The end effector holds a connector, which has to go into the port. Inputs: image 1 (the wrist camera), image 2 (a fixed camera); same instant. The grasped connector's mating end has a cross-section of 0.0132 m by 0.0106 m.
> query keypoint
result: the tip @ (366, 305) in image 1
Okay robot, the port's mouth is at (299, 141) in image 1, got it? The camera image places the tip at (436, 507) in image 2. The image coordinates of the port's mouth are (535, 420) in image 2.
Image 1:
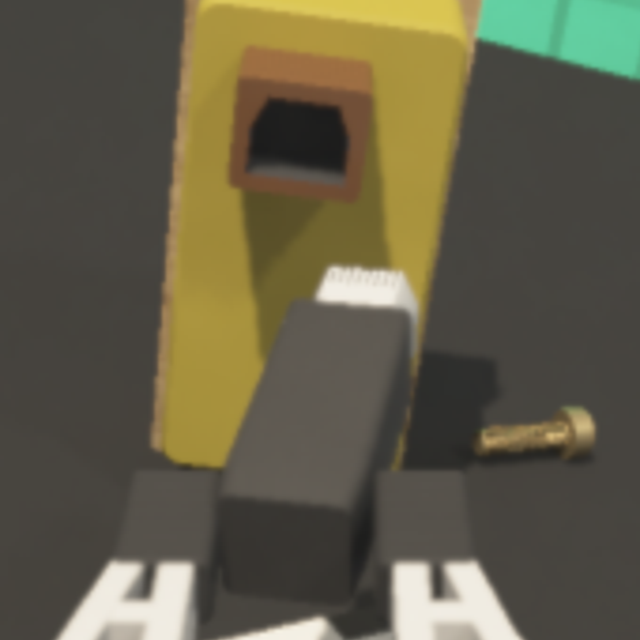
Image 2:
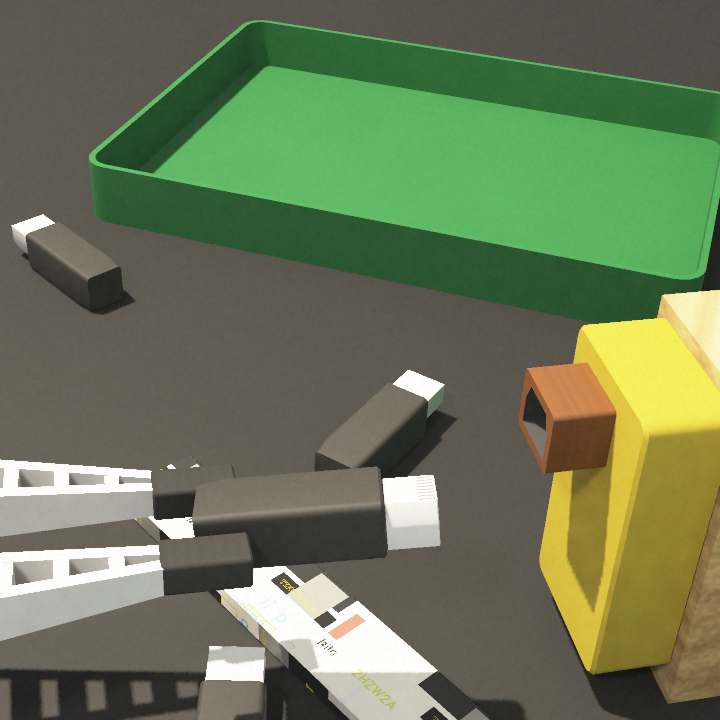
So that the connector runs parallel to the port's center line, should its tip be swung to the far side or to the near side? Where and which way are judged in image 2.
Far side

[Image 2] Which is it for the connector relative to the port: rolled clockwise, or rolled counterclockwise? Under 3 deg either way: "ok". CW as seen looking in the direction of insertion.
Counterclockwise

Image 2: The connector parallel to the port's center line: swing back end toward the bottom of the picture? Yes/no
Yes

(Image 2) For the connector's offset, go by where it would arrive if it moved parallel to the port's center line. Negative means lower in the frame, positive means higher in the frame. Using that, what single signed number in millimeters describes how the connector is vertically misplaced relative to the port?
-16 mm
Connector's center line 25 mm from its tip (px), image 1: (331, 411)
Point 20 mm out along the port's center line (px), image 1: (294, 195)
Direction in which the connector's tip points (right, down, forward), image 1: [0.17, -0.58, 0.79]
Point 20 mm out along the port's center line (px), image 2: (447, 429)
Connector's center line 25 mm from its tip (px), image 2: (321, 516)
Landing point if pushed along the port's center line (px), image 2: (544, 494)
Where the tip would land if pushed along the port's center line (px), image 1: (366, 231)

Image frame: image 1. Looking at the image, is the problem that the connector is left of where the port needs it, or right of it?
It's right of it.

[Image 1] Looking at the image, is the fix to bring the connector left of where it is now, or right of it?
The fix is to bring it left.

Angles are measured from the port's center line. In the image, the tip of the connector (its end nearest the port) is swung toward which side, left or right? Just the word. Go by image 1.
right

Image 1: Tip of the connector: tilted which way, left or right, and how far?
10° to the right
